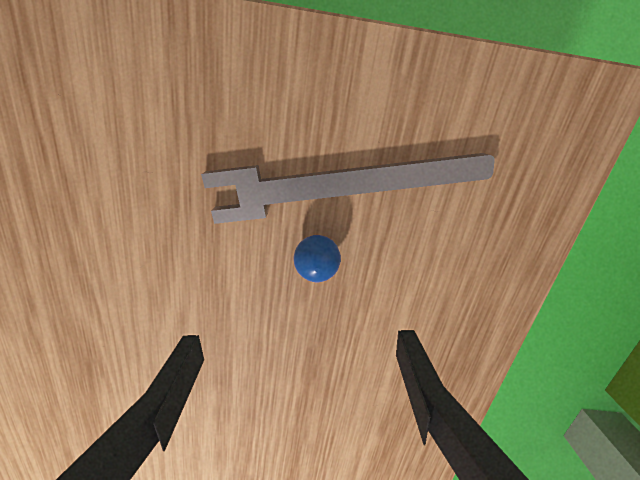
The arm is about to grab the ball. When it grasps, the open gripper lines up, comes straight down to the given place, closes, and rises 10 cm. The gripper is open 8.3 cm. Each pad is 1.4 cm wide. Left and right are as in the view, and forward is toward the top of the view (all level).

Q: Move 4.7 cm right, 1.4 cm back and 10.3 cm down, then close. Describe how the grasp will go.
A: A finger hits the ball on the way in.

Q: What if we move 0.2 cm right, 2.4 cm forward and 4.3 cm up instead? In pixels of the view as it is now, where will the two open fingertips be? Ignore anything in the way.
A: (142, 390) and (449, 383)

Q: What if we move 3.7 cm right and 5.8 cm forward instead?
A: (281, 218) and (517, 212)

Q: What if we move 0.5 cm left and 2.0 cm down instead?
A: (205, 318) and (377, 314)

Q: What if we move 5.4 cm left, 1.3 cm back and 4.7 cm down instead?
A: (138, 306) and (282, 303)

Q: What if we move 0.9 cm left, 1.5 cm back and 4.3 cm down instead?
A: (215, 314) and (361, 311)
